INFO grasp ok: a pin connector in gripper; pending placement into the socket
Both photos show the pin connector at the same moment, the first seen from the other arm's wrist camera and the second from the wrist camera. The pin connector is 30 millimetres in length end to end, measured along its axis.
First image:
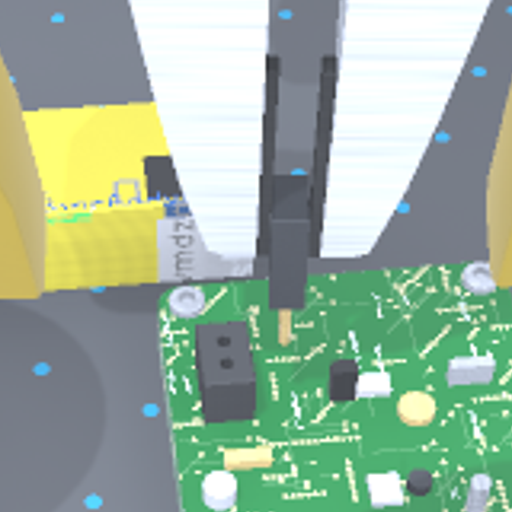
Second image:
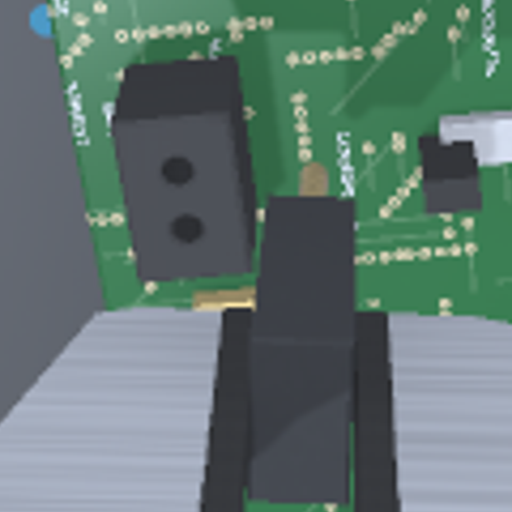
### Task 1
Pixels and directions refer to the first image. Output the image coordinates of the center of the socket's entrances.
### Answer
(225, 351)
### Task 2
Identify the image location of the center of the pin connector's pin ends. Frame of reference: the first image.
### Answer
(284, 330)
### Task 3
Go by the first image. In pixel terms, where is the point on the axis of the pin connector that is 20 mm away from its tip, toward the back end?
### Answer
(288, 245)
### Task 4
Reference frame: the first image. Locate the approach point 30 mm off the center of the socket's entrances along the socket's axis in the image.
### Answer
(229, 230)
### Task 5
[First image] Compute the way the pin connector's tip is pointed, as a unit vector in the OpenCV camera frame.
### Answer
[0.03, 0.62, 0.78]
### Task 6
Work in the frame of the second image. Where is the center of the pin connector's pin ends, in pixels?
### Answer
(313, 206)
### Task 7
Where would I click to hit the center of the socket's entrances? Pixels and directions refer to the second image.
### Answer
(182, 202)
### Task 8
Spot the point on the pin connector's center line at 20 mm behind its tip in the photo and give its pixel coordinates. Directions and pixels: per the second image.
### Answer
(305, 337)
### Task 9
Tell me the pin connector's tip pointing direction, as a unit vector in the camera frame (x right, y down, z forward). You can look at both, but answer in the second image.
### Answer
[0.01, -0.38, 0.93]
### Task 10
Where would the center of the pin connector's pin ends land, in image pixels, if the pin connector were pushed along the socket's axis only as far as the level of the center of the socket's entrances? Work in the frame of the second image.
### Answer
(313, 183)
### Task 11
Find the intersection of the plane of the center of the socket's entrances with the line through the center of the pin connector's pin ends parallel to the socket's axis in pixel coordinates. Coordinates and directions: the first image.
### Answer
(283, 343)
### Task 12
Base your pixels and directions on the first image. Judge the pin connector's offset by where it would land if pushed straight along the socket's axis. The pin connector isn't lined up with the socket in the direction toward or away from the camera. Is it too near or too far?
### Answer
Too far
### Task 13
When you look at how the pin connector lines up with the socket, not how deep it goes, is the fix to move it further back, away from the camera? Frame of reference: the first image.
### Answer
No
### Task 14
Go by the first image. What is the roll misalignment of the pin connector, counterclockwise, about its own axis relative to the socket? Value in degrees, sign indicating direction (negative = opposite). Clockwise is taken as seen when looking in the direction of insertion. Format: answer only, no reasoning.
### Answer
-8
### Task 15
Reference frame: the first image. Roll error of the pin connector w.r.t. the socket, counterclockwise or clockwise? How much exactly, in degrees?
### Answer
8° clockwise
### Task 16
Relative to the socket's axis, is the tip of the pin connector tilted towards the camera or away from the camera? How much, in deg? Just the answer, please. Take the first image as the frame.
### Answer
4° towards
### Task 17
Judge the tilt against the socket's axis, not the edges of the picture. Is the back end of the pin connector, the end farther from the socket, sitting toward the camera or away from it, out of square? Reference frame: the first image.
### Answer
Away from it
